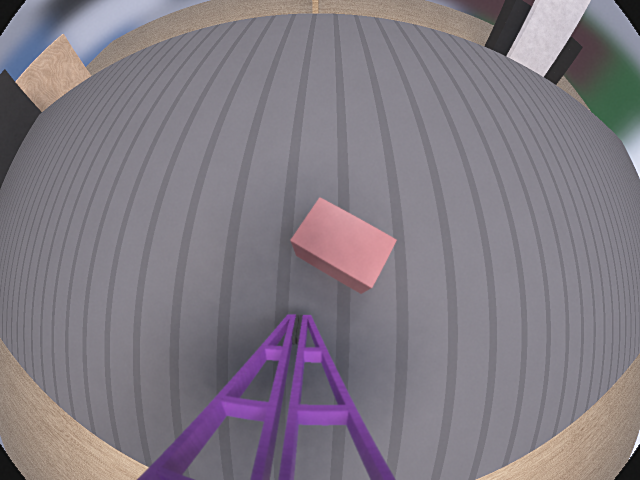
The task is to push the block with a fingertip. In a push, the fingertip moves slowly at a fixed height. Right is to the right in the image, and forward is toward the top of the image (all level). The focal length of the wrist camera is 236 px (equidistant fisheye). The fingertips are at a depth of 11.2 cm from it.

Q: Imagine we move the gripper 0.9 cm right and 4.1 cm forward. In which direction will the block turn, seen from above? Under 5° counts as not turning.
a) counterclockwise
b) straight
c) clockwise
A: c
